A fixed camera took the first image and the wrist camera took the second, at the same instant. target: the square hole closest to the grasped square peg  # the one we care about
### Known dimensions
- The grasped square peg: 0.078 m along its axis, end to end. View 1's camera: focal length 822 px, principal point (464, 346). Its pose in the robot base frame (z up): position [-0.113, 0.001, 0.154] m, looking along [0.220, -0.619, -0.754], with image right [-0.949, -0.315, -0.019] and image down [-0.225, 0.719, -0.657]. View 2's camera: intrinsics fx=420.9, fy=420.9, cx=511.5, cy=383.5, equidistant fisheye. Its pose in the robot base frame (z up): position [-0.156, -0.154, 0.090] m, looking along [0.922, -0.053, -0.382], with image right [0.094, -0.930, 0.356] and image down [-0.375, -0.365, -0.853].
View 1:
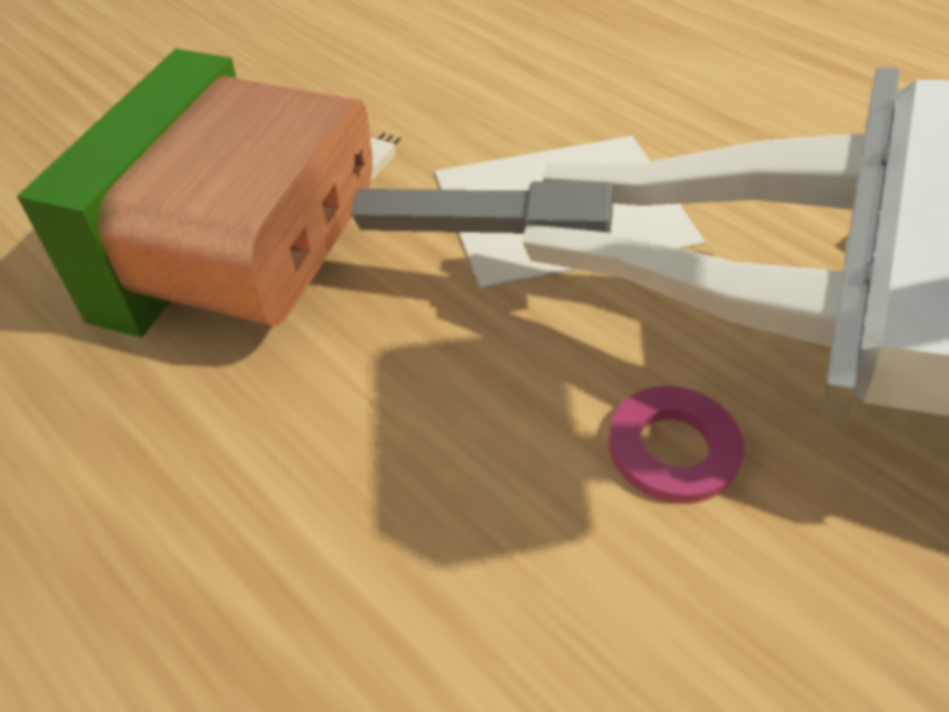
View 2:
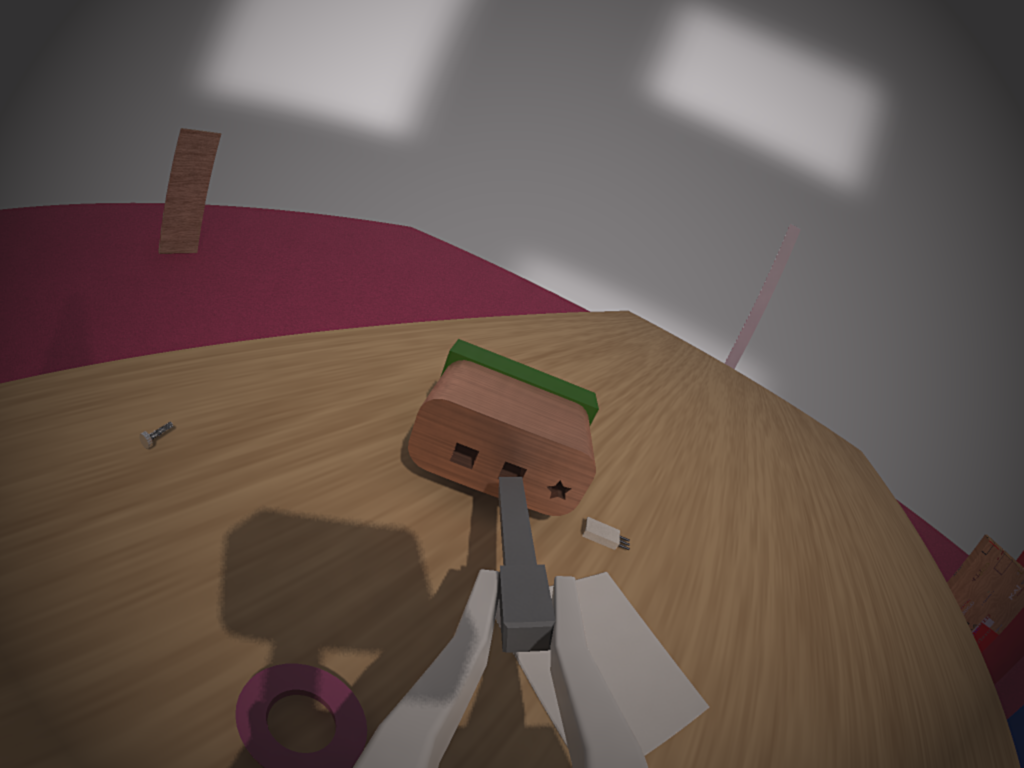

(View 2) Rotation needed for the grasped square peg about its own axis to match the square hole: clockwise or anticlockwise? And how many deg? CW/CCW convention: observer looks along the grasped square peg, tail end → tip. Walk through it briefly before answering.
Across its tip, its midline runs from (498, 486) to (521, 486)
Matched to the square hole, that would run from (499, 483) to (520, 489)
So it's rolled about 19° anticlockwise
Answer: 19° clockwise
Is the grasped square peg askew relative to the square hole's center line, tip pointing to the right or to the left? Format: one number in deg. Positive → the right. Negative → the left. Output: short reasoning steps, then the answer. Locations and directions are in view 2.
Tip at (510, 486)
50 mm back along its center line: (520, 570)
If it were straight, that would be at (494, 577)
The difference has a component of 23.7 px to the right
At about 3.22 px/mm, that's 23.7 / 3.22 = 7.4 mm
Its tail end leans asin(7.4 / 50) = 9° that way, so its tip points to the left
Answer: -9
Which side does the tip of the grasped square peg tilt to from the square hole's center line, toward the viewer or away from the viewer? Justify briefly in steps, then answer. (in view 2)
Tip at (510, 486)
50 mm back along its center line: (520, 570)
If it were straight, that would be at (494, 577)
The difference has a component of 9.5 px toward the viewer
At about 2.08 px/mm, that's 9.5 / 2.08 = 4.6 mm
Its tail end leans asin(4.6 / 50) = 5° that way, so its tip points away from the viewer
Answer: away
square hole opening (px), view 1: (331, 204)
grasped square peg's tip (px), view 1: (357, 209)
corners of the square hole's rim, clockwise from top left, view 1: (335, 182), (339, 207), (326, 226), (321, 201)
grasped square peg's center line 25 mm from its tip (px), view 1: (435, 210)
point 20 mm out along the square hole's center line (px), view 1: (390, 216)
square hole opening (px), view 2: (512, 474)
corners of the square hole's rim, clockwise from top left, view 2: (505, 461), (527, 469), (518, 486), (497, 478)
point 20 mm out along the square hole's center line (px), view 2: (507, 502)
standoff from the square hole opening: 9.0 mm
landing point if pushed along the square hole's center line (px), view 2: (512, 473)
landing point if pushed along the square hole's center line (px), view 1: (330, 204)
